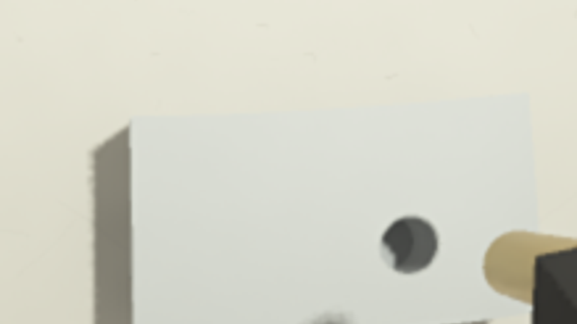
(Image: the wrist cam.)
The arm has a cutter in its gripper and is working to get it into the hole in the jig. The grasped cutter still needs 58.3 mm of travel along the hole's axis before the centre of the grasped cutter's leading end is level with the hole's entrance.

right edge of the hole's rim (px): (438, 243)
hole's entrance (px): (409, 245)
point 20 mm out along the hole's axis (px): (439, 249)
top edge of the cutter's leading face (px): (513, 236)
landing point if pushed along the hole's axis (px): (410, 249)
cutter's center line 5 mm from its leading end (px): (524, 265)
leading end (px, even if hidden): (514, 263)
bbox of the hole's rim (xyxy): [381, 217, 437, 273]
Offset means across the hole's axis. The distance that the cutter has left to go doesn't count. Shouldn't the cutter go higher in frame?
Yes
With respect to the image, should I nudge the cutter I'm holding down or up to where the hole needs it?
up
